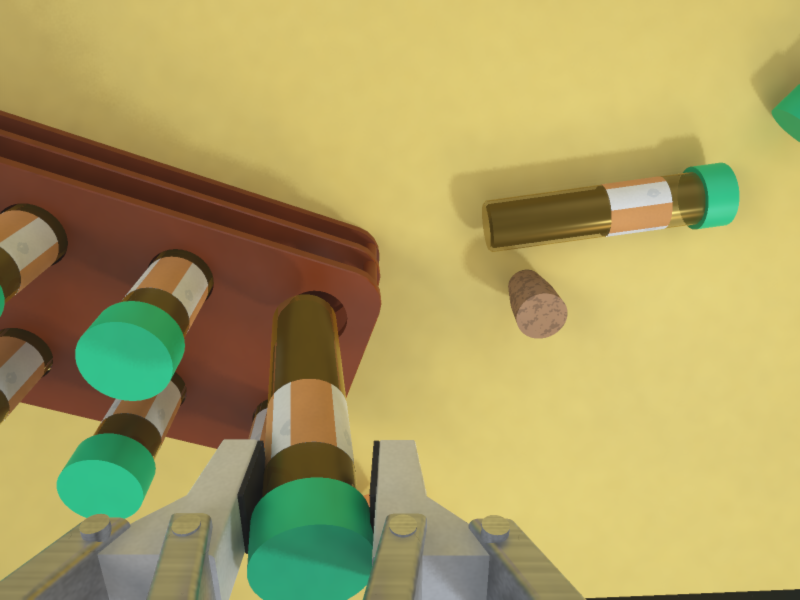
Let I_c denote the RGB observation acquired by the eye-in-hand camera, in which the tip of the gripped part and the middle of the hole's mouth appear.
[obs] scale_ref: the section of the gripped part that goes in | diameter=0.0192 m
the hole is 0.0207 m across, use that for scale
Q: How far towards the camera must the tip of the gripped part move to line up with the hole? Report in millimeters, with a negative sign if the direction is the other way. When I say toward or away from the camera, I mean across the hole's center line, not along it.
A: -6.6

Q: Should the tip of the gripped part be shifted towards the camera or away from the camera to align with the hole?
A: Away

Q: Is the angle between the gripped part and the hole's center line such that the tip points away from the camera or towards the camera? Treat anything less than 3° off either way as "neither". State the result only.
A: neither

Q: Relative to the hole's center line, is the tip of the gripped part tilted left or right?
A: Left

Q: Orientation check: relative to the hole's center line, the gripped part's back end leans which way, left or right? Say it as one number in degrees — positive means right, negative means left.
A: 7
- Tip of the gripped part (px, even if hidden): (304,320)
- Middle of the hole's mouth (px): (316,318)
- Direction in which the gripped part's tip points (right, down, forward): [-0.16, -0.48, 0.86]
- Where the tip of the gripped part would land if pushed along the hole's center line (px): (308,299)
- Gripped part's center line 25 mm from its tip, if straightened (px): (295,365)
